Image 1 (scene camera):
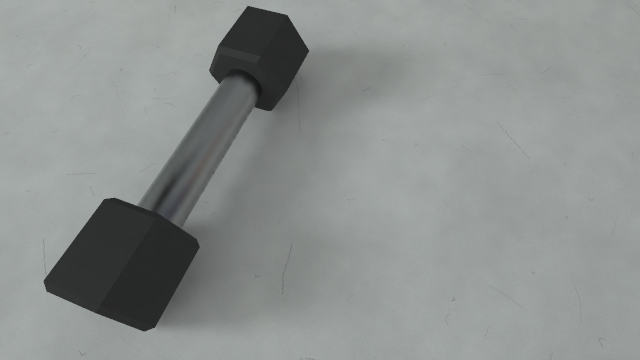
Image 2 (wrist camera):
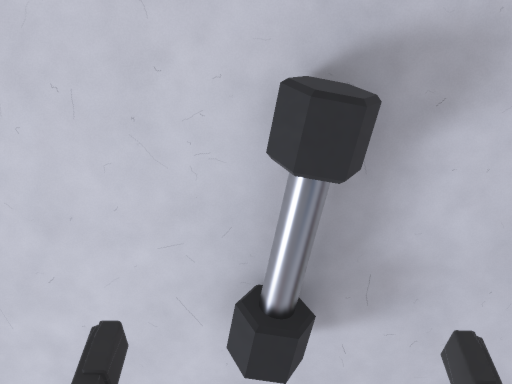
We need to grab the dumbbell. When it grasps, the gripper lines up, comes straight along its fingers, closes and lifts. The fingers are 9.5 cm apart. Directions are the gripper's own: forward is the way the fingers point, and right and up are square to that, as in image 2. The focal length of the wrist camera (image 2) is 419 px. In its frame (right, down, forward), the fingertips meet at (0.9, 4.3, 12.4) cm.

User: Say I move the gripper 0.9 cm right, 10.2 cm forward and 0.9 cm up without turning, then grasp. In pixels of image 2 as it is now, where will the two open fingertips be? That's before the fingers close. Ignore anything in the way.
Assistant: (197, 128) and (398, 133)

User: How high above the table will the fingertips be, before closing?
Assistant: 5.1 cm

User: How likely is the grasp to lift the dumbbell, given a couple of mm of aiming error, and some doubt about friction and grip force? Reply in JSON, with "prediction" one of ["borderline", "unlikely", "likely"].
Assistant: {"prediction": "unlikely"}

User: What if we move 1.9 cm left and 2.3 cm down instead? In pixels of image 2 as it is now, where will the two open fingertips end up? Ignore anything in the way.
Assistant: (81, 370) and (367, 378)

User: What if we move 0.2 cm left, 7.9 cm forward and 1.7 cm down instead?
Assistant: (171, 201) and (373, 207)

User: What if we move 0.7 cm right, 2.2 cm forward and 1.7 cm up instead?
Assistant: (156, 240) and (462, 248)

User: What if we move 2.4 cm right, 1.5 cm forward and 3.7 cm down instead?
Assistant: (217, 356) and (466, 363)

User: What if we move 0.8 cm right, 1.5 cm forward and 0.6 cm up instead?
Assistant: (159, 279) and (460, 288)
